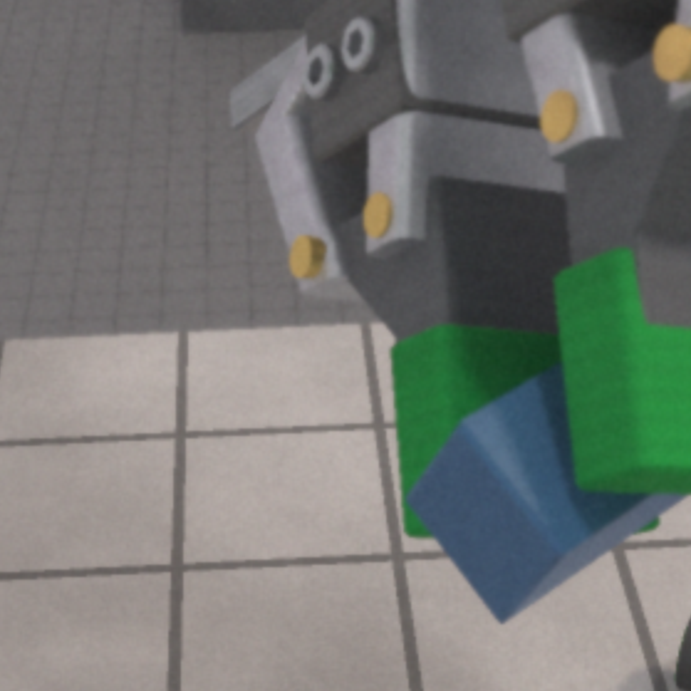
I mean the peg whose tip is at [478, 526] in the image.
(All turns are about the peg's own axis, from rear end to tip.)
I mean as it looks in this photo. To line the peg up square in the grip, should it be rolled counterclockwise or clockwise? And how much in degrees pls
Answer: 21° clockwise
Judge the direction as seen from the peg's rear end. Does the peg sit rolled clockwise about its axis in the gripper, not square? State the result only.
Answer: yes
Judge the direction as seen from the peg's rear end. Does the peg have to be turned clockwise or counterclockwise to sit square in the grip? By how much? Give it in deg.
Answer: 21° counterclockwise
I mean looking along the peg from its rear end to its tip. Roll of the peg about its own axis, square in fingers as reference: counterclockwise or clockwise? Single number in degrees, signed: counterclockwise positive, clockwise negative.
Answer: -21
